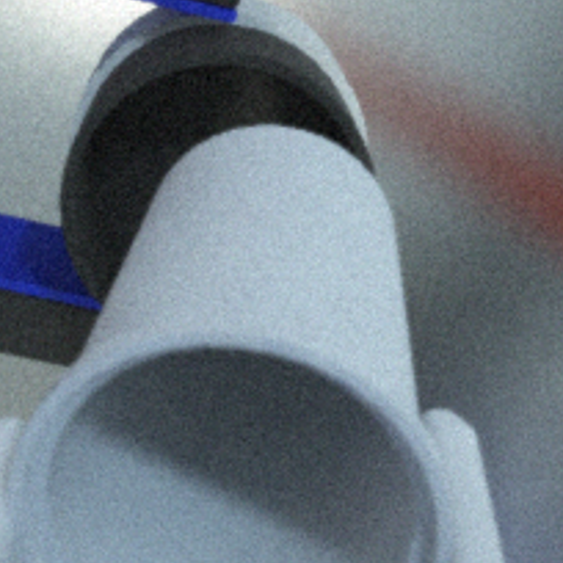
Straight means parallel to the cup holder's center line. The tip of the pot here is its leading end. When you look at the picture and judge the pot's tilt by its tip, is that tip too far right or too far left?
The tip is too far right.

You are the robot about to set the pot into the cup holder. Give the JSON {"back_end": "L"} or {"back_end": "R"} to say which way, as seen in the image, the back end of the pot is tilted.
{"back_end": "L"}

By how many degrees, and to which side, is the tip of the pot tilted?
7° to the right

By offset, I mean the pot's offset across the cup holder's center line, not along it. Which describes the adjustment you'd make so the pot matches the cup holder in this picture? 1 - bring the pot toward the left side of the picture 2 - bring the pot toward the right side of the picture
1

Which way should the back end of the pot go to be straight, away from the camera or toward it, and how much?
Toward the camera, 5 degrees.
